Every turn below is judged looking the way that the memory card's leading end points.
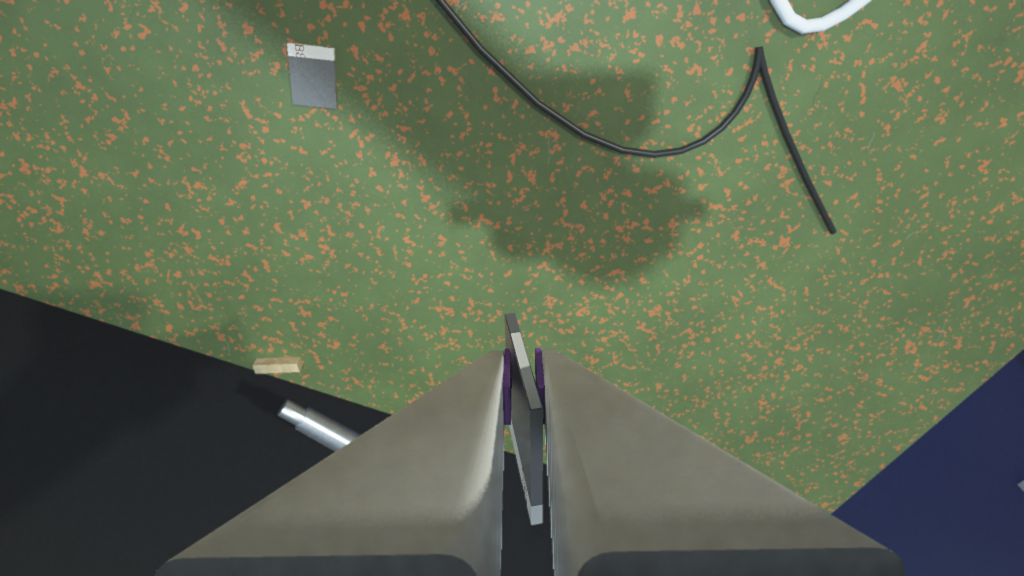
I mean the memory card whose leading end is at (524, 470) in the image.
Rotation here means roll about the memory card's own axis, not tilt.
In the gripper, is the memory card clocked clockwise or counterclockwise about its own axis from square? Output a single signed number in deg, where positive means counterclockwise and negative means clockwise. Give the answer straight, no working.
10
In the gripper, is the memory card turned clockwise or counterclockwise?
Counterclockwise
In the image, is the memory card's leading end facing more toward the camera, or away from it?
Away
